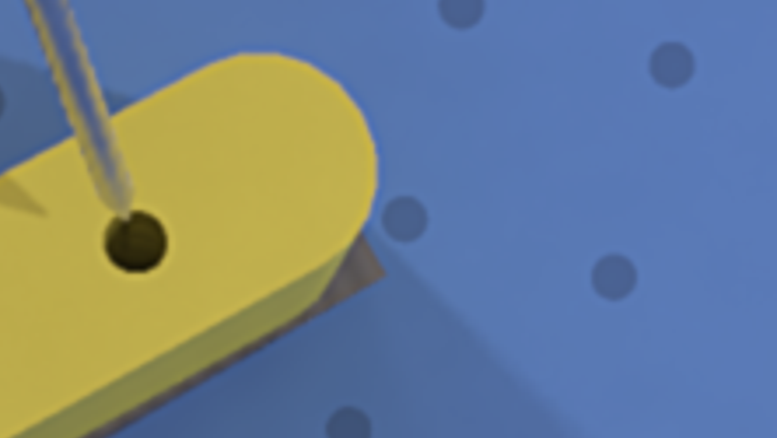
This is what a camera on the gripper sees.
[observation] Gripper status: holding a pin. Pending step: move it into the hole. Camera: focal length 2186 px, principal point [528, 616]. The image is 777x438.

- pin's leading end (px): [125, 219]
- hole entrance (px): [135, 241]
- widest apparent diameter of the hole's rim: 66 px
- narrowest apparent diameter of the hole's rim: 63 px
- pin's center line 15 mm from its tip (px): [88, 117]
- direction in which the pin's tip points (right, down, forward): [0.00, 0.31, 0.95]
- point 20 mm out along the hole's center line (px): [140, 187]
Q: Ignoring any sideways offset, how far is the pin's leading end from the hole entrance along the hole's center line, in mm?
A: Unclear when looking along the axis: about 1 to 20 mm. A side view would help.
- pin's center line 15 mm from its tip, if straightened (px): [128, 175]
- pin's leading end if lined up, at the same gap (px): [137, 222]
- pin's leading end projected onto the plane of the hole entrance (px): [124, 238]
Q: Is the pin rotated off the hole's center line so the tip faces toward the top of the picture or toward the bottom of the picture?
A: down
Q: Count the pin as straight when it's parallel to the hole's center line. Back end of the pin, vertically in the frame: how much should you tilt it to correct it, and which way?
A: 16°, down
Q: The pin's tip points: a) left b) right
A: b
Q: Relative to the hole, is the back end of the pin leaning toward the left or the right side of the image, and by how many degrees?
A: Toward the left side, 11 degrees
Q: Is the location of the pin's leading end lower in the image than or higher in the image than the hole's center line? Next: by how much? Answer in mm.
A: higher, 0.2 mm
